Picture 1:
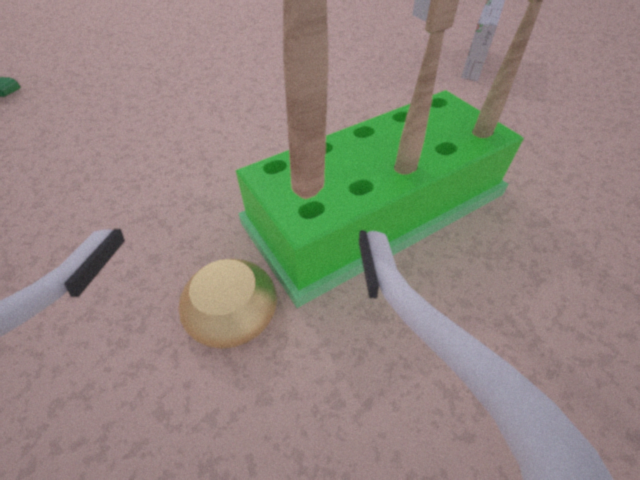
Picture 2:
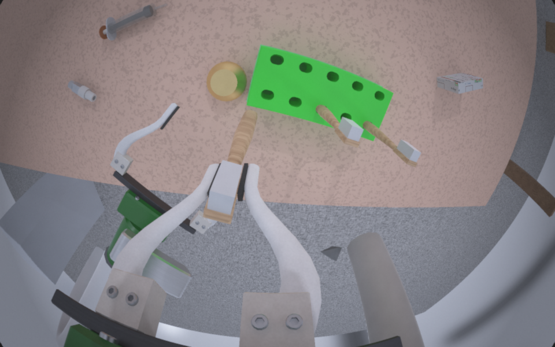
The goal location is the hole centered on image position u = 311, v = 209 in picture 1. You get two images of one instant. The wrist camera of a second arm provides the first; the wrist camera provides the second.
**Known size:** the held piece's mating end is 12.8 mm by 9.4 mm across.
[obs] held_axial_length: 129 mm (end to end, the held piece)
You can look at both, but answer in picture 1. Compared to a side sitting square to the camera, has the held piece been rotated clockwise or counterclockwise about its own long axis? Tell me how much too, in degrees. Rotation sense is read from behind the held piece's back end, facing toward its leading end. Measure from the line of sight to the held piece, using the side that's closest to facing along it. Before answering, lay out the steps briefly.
Across its leading end, its midline runs from (299, 195) to (316, 189)
Square to the camera, that would run from (298, 192) to (317, 192)
So it's rolled about 27° counterclockwise
Answer: counterclockwise, 27 degrees

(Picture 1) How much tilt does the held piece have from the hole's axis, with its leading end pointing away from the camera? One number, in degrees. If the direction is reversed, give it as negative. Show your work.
If it were straight, the held piece would be seen about 47° from end-on
It's seen about 45° from end-on
Its back end leans 47 - 45 = 2° towards the camera, so its leading end points away from the camera
Answer: 2

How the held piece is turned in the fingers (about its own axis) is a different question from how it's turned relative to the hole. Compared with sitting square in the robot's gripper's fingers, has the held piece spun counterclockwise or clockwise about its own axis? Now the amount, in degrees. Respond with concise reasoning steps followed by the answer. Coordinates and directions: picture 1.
Across its leading end, its midline runs from (299, 195) to (316, 189)
Square in the fingers, that would run from (301, 197) to (314, 187)
So it's rolled about 18° clockwise
Answer: clockwise, 18 degrees

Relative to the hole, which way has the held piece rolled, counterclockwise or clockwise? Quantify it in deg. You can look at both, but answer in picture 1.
clockwise, 4 degrees

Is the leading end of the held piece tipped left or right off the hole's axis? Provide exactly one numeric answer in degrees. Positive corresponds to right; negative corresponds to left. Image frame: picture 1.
-1

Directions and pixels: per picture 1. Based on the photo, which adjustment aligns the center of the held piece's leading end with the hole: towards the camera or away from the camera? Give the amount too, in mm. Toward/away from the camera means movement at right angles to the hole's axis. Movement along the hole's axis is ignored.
away, 19.2 mm

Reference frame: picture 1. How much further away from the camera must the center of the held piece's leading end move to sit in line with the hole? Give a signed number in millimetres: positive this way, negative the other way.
19.2
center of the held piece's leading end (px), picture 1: (308, 192)
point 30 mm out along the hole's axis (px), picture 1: (309, 160)
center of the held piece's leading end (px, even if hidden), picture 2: (251, 113)
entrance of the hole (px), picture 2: (267, 94)
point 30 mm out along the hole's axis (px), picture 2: (266, 100)
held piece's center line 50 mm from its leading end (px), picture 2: (243, 134)
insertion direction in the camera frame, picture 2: [-0.02, -0.52, 0.85]
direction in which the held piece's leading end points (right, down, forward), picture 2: [-0.01, -0.55, 0.83]
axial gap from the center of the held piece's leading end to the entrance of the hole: 29.6 mm
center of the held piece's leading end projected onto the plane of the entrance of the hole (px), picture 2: (254, 107)
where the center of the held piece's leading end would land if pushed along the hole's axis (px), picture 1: (309, 240)
